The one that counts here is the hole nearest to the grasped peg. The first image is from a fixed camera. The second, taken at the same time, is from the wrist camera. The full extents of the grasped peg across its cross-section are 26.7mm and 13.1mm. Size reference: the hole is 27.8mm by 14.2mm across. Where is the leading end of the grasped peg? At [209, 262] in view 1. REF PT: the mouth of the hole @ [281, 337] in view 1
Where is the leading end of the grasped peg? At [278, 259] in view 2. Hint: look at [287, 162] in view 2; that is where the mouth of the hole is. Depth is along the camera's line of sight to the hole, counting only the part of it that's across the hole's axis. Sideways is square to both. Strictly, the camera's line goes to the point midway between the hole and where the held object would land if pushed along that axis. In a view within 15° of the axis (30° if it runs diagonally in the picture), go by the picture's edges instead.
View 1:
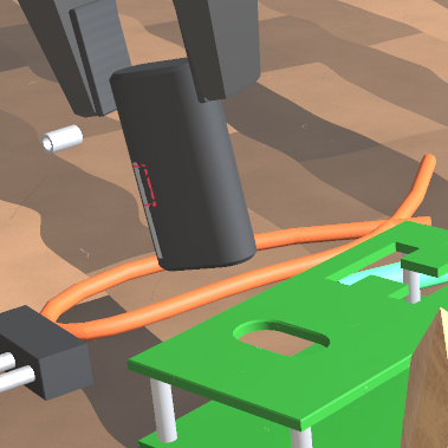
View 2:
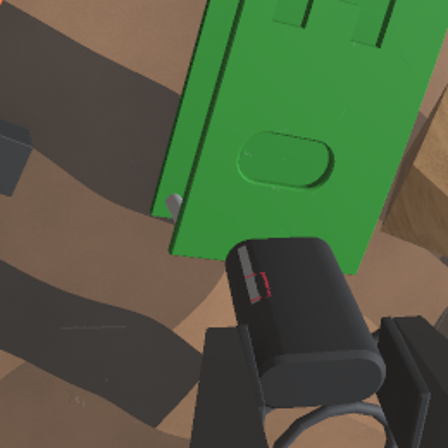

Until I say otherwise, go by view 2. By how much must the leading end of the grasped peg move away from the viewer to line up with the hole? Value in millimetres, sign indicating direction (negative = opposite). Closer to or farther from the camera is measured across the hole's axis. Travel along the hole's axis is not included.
-4.4

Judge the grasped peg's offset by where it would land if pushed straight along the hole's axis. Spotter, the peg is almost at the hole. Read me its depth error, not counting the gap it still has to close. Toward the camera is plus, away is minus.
-4.4 mm

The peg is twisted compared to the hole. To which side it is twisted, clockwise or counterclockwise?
Counterclockwise

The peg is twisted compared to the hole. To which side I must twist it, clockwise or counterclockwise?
Clockwise

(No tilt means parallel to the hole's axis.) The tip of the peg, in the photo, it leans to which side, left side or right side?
right

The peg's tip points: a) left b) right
b

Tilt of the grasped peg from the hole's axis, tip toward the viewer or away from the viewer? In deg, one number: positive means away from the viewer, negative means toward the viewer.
8.6

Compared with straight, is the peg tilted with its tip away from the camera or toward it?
It's tilted with its tip away from the camera.

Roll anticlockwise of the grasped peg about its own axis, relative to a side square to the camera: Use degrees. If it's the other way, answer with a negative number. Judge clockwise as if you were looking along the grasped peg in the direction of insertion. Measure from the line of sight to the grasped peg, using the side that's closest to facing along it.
-19.2
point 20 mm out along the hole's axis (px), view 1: [274, 266]
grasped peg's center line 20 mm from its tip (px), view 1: [188, 184]
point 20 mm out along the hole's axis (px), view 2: [316, 194]
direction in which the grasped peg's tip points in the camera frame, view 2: [-0.03, -0.44, 0.90]
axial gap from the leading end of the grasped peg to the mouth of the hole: 25.2 mm
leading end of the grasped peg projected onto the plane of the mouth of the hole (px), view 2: [246, 212]
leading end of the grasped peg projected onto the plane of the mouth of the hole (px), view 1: [218, 353]

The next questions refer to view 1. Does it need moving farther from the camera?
Yes.

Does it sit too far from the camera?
No.

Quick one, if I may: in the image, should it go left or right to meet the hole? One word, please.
right

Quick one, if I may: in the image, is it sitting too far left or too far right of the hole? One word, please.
left
